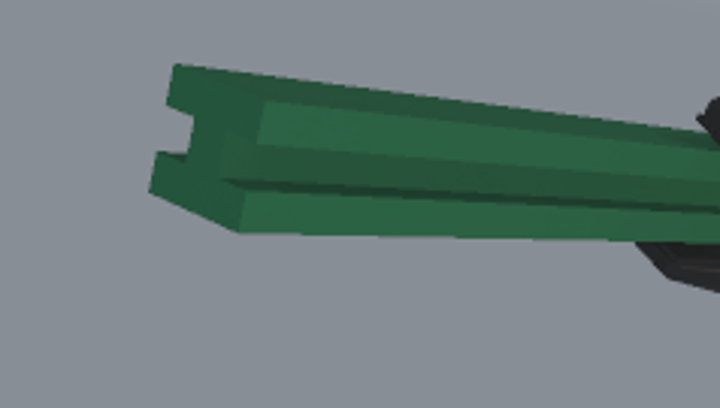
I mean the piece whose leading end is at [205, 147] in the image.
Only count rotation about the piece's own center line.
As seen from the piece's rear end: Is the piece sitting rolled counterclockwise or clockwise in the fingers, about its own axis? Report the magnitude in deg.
Clockwise, 23°
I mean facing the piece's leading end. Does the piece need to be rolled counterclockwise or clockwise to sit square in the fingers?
Clockwise
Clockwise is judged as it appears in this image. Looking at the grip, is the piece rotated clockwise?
No
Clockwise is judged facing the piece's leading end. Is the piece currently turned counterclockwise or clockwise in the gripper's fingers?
Counterclockwise
